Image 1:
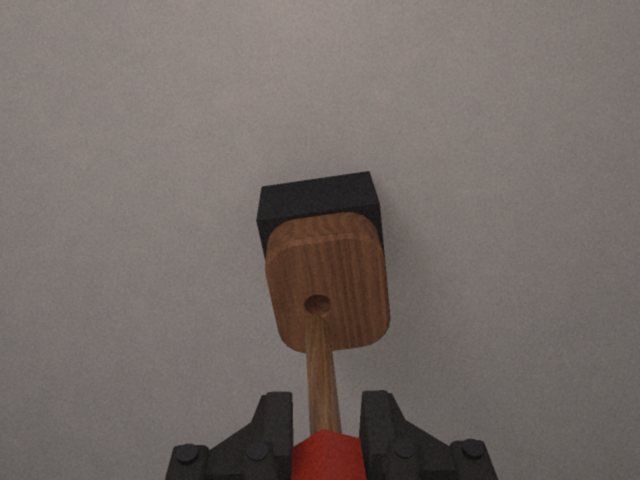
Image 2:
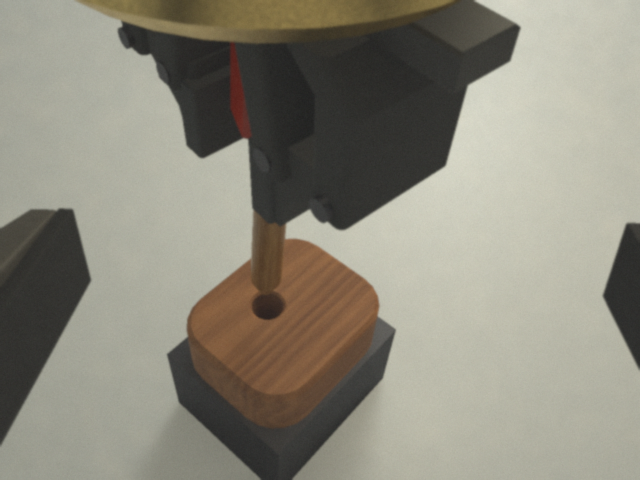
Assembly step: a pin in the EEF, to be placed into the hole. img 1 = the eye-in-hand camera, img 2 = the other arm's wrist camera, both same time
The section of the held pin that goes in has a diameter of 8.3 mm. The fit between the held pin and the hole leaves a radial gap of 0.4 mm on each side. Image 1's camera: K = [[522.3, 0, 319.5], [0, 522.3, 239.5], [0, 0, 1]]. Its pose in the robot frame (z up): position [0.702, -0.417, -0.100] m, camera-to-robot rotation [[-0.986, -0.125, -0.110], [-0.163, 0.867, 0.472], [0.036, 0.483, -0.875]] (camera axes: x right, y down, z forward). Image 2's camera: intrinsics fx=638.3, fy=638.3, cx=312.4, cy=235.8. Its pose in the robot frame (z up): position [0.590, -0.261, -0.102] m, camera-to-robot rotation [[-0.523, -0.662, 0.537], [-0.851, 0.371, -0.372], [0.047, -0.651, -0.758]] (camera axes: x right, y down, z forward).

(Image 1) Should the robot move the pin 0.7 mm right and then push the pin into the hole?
Not yet. Tilt the pin's rear end 2.6° away from the camera, pivoting on its tip. Then make that move, and push it straight in.
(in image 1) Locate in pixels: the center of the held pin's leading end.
x=316, y=318
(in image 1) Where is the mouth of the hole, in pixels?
x=317, y=306
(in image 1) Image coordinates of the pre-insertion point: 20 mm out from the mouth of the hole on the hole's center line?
x=319, y=343
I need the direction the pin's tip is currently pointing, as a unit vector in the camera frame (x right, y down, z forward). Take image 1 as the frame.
[-0.05, -0.44, 0.90]
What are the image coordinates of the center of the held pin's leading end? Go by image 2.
x=265, y=289
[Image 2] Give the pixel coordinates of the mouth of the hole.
x=267, y=305
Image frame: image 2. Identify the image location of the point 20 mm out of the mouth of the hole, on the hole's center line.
x=266, y=260
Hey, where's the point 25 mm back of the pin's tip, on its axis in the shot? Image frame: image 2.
x=269, y=227
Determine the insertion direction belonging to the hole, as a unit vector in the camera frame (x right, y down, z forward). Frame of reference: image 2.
[-0.05, 0.65, 0.76]
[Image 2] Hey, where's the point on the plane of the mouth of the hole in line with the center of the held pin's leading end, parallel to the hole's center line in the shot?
x=265, y=303
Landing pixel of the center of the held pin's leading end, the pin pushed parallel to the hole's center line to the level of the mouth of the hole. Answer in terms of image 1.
x=315, y=306
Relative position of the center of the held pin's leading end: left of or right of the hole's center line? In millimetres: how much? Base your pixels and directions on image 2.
left, 0.5 mm
